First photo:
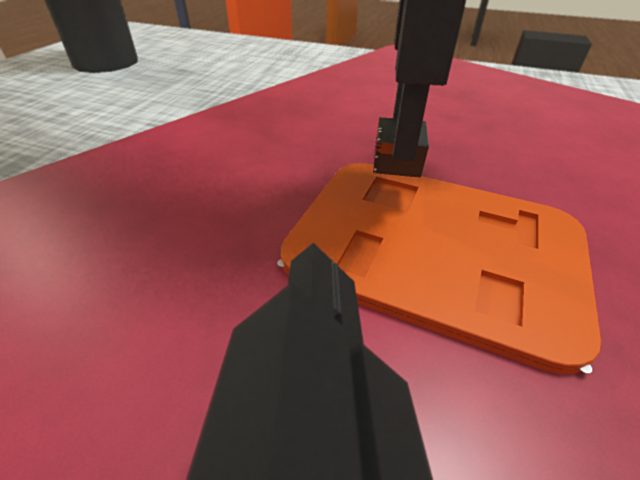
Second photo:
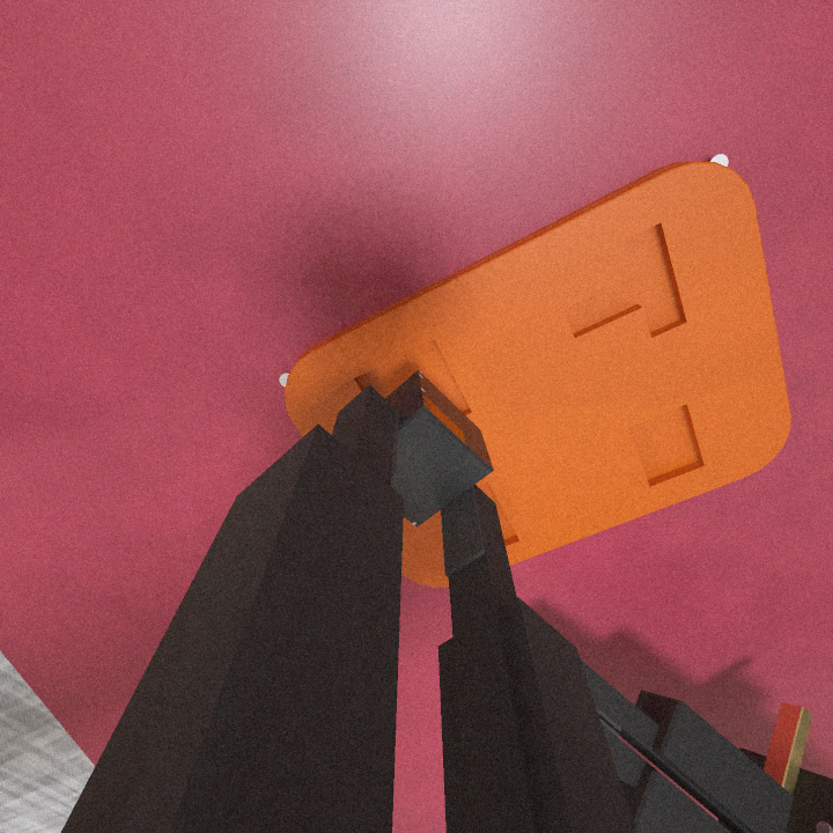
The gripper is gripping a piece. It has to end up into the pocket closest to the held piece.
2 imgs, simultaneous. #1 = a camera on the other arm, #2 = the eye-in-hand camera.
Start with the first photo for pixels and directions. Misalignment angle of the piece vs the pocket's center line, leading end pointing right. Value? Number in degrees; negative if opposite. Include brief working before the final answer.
Leading end at (396, 162)
10 mm back along its center line: (399, 147)
If it were straight, that would be at (399, 146)
The difference has a component of 0.3 px right
At about 1.84 px/mm, that's 0.3 / 1.84 = 0.2 mm
Its back end leans asin(0.2 / 10) = 1° that way, so its leading end points left
So: -1
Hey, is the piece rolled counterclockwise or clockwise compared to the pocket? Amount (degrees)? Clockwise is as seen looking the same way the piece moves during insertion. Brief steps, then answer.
Across its leading end, its midline runs from (374, 160) to (418, 164)
Matched to the pocket, that would run from (375, 157) to (417, 168)
So it's rolled about 16° counterclockwise
So: counterclockwise, 16 deg
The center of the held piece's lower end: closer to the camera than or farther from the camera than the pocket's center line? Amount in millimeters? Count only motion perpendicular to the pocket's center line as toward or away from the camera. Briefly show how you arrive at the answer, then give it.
The first photo: leading end at (396, 162), pocket at (391, 193)
The second photo: leading end at (415, 428), pocket at (414, 395)
Let g be the gap along the axis, d the offset away from the first photo's camera, and s the offset to the right in the first photo
s ≈ 0.0 mm
In the first photo it looks 17.4 mm out along the axis: 0.82 g + 0.57 d = 17.4
In the second photo it looks 9.1 mm out along the axis: 0.44 g - 0.73 d - 0.52 s = 9.1
Solving: g = 21.1 mm, d = 0.2 mm
So: farther, 0.2 mm
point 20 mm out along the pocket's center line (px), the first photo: (396, 164)
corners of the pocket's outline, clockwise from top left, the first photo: (376, 176), (418, 186), (407, 211), (362, 199)
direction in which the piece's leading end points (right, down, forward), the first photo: [-0.01, 0.69, 0.72]
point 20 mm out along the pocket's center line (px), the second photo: (415, 427)
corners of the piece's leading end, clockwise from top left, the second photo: (352, 428), (417, 372), (476, 428), (412, 478)
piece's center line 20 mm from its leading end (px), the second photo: (420, 471)
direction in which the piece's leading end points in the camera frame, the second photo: [-0.06, -0.50, 0.86]
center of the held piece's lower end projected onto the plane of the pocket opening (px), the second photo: (414, 395)
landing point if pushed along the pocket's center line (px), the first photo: (391, 193)
